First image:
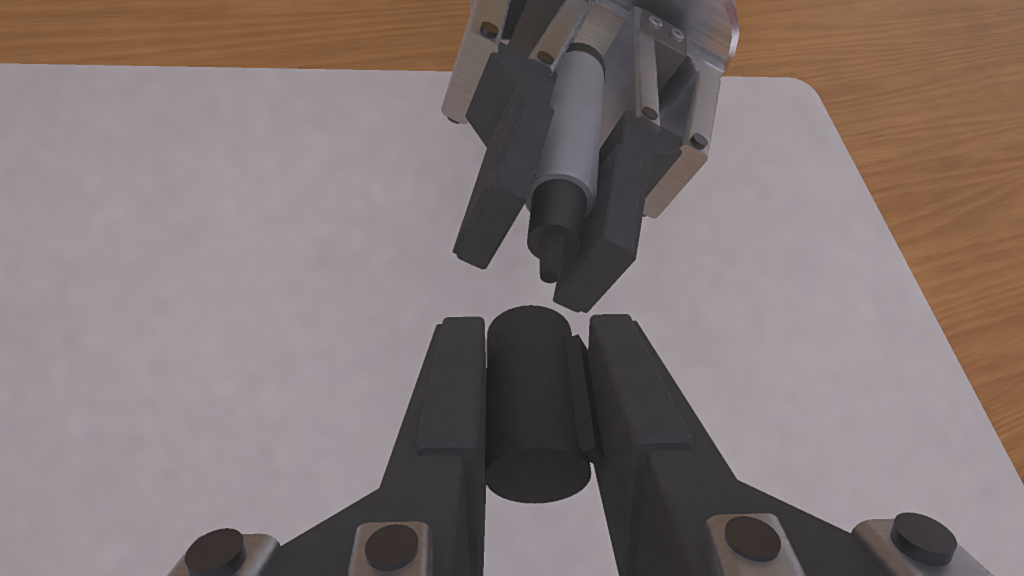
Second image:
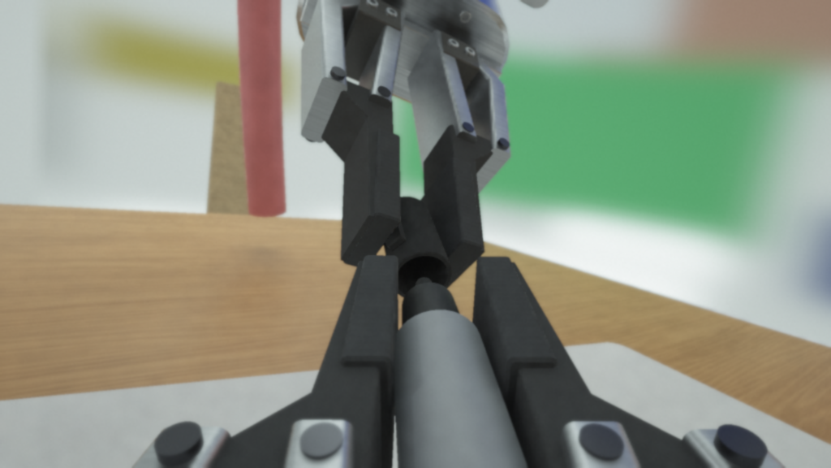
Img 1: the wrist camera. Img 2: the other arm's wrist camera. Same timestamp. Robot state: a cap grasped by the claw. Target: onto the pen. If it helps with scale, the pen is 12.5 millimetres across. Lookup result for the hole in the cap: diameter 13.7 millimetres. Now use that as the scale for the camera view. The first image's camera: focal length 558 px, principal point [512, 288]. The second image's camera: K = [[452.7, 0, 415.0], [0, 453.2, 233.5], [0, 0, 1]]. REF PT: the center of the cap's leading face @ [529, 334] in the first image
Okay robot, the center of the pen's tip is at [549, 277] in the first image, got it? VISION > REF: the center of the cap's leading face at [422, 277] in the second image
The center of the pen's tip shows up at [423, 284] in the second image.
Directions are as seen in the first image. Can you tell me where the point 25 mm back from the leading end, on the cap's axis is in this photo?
[536, 450]

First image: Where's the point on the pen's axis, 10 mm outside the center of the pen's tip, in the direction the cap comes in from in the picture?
[544, 316]

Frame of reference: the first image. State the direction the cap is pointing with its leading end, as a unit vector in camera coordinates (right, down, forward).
[-0.02, -0.67, 0.75]

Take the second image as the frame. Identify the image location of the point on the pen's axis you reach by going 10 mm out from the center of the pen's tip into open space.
[419, 265]

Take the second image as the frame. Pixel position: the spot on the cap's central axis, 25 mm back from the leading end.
[406, 226]

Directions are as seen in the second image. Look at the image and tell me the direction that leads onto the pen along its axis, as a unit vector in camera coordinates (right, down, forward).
[0.08, 0.38, -0.92]

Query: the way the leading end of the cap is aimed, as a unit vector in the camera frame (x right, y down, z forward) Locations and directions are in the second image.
[0.18, 0.54, -0.82]

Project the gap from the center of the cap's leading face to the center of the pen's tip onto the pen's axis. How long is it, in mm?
11.8 mm

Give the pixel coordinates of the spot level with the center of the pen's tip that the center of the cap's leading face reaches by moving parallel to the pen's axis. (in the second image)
[426, 301]

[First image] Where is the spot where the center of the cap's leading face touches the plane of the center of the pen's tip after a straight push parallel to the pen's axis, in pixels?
[536, 288]

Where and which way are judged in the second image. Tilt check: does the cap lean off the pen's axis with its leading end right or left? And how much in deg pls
Right, 4 degrees

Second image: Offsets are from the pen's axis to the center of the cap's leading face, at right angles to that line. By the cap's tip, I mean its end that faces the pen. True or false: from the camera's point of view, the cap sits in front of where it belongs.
False

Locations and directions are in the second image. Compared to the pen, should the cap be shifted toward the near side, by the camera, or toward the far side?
Toward the near side, 4.6 mm.

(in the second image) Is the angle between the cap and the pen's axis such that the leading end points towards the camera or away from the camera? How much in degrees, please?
Away, 11 degrees
